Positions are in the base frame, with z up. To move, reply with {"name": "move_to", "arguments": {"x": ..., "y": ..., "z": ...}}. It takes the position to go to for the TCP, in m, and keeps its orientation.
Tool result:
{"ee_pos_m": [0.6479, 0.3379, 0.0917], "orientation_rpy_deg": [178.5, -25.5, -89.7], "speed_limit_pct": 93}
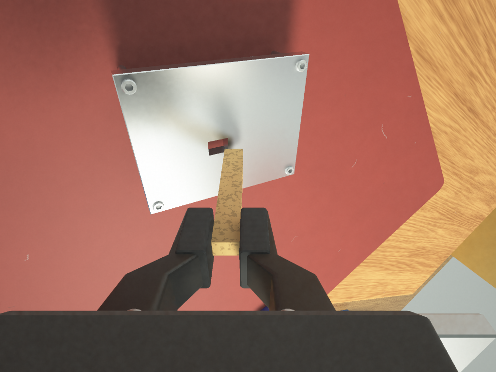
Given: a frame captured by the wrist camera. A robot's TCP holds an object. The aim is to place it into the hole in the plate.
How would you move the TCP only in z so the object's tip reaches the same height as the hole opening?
{"name": "move_to", "arguments": {"x": 0.6479, "y": 0.3379, "z": 0.0862}}
